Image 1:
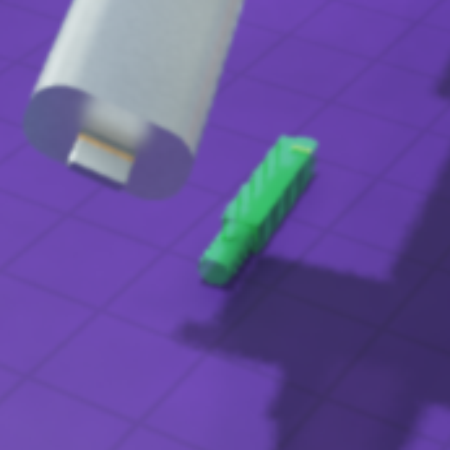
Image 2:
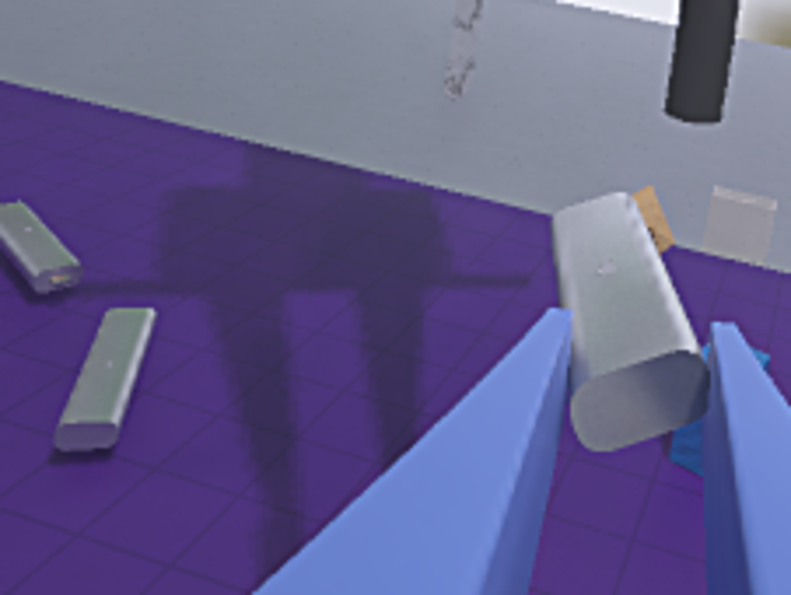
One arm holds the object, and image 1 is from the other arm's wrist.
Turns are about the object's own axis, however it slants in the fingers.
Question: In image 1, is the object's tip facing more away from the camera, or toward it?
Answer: toward
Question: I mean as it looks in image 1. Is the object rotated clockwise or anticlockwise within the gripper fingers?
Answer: clockwise
